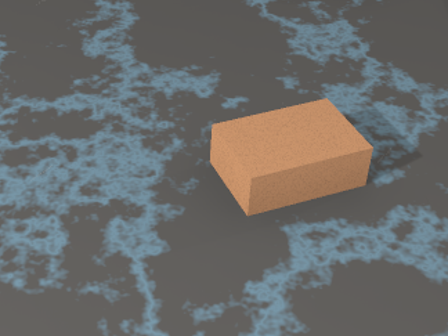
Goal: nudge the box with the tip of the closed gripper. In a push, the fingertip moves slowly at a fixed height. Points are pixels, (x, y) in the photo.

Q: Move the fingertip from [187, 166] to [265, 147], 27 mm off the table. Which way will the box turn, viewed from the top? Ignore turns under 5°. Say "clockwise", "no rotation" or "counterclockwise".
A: no rotation
